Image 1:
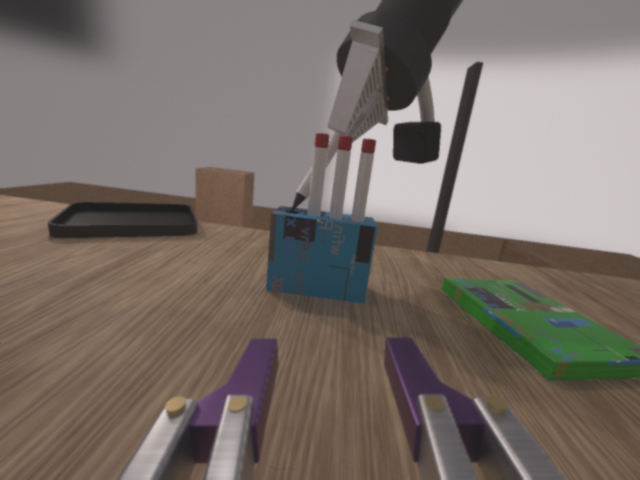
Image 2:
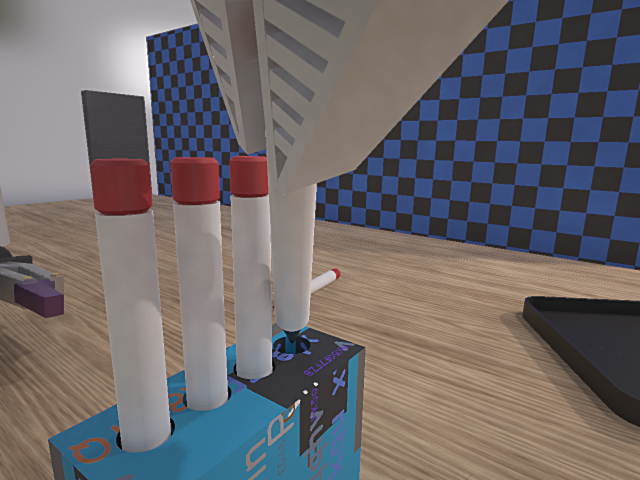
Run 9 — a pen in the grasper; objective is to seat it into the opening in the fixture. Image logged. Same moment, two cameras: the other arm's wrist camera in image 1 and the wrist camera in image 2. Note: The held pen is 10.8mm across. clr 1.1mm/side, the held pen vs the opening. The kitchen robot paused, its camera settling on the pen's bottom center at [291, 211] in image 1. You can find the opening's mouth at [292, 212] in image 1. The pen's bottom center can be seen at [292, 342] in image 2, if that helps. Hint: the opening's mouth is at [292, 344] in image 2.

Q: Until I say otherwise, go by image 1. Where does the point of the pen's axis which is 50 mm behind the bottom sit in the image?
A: [323, 161]
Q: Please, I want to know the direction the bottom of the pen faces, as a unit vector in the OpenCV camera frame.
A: [-0.52, 0.85, -0.08]
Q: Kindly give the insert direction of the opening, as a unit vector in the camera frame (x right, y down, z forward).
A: [-0.11, 0.95, 0.28]
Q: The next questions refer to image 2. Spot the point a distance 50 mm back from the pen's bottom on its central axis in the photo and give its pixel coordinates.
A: [292, 241]
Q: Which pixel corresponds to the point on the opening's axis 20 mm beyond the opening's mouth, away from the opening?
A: [292, 289]
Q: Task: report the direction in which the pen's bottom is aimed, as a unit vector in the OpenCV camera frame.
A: [-0.05, 0.70, 0.71]
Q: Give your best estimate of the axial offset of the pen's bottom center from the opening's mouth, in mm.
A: 0.4 mm
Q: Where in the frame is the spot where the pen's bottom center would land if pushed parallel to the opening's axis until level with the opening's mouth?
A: [292, 343]
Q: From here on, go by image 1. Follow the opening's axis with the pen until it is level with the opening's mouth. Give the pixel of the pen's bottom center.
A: [291, 212]
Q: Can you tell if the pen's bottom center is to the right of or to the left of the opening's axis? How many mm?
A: Left, 0.7 mm
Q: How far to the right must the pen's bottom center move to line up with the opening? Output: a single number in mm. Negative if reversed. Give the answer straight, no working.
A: 0.7
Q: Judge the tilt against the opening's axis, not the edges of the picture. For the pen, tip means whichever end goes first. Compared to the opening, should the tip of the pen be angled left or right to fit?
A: Right.
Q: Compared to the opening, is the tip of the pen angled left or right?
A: Left.
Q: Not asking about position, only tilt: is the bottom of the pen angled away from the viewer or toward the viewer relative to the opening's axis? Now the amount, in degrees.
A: Toward, 18°
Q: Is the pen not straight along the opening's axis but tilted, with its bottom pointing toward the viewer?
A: Yes
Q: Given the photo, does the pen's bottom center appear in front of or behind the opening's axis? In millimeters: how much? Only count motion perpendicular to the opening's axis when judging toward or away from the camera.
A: In front, 0.4 mm
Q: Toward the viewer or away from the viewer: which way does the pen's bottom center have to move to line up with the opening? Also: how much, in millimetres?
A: Away, 0.4 mm
